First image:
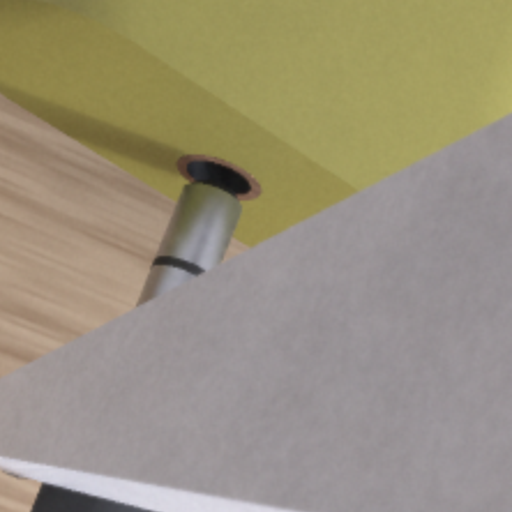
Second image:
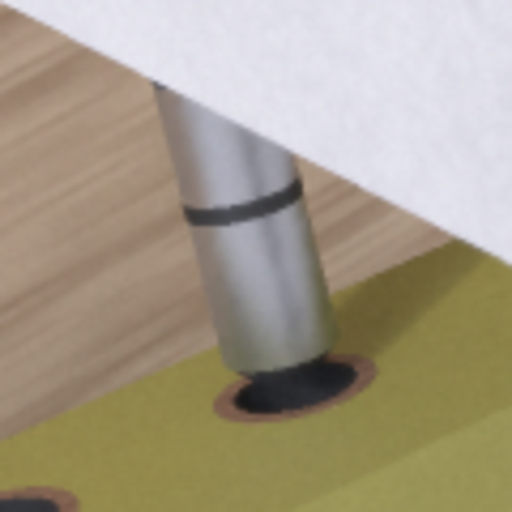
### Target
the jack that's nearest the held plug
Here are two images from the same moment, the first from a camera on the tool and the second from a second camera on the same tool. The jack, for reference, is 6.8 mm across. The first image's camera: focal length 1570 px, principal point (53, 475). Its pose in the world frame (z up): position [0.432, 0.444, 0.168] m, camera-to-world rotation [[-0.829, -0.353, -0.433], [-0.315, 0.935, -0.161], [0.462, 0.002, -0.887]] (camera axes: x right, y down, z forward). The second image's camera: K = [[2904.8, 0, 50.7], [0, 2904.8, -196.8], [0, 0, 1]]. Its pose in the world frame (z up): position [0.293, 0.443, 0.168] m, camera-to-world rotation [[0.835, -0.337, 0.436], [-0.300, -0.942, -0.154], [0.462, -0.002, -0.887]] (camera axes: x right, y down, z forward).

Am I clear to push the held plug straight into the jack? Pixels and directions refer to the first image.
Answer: Yes. It's lined up and straight, so slide it straight in.
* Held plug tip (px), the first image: (215, 191)
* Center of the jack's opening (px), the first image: (218, 177)
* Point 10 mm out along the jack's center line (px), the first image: (184, 267)
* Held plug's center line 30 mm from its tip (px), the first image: (107, 466)
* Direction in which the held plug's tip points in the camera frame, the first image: [0.37, -0.91, 0.19]
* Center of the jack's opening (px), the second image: (295, 388)
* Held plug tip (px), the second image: (285, 365)
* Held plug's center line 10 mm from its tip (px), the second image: (240, 186)
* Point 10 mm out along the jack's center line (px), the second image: (249, 210)
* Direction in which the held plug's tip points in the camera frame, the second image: [0.25, 0.96, 0.13]
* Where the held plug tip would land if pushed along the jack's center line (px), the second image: (291, 389)
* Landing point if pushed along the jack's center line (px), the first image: (220, 178)
